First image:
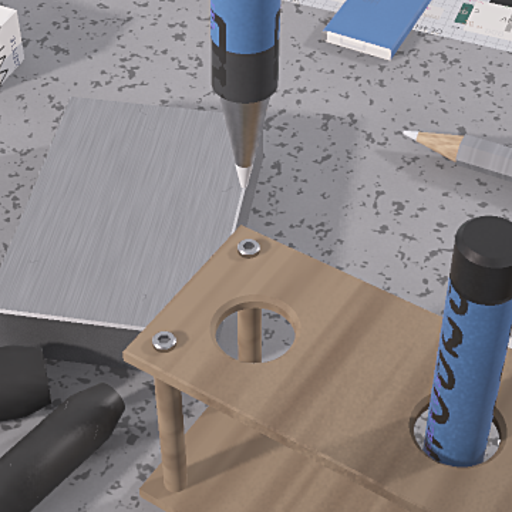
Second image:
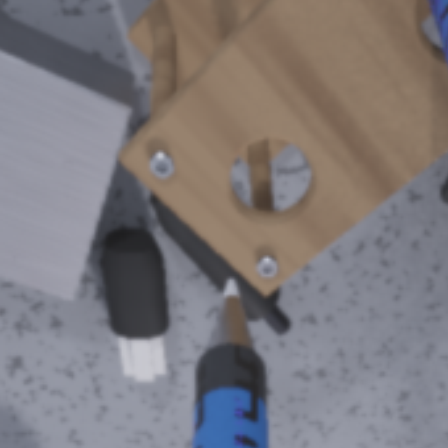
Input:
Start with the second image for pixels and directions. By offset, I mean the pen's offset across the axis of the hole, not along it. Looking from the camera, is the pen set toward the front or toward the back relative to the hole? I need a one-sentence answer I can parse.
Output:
It is set toward the front.

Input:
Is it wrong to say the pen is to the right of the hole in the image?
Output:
Yes

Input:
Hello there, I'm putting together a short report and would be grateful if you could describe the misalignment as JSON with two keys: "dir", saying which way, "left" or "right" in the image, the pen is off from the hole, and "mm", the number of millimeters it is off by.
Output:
{"dir": "left", "mm": 8.2}

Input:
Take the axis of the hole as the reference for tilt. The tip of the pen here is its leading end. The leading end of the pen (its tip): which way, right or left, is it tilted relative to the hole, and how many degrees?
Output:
Right, 2°
